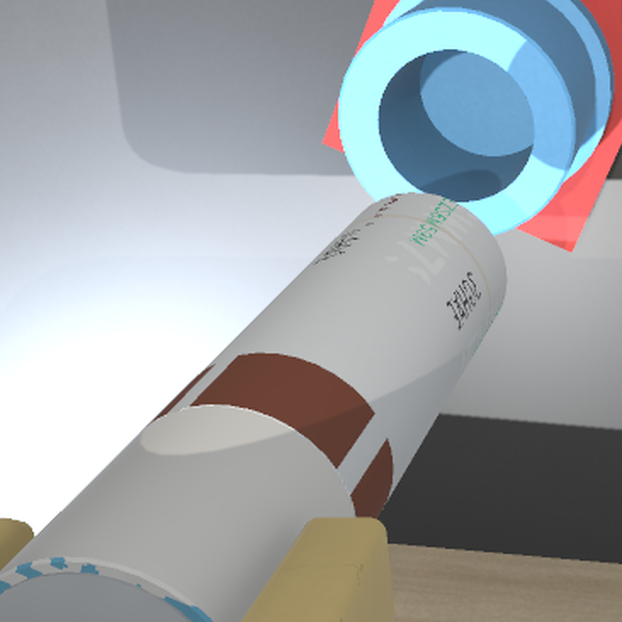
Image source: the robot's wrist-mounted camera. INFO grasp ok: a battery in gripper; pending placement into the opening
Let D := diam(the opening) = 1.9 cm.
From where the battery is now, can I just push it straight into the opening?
Not yet. Tilt the battery's tail end 3 deg to the right, pivoting on its tip. Shift the battery 10.8 mm toward the top of the picture. Then slide it straight in.
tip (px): (425, 270)
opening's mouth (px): (456, 127)
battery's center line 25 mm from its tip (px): (341, 378)
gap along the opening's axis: 19.9 mm
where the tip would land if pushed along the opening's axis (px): (464, 212)
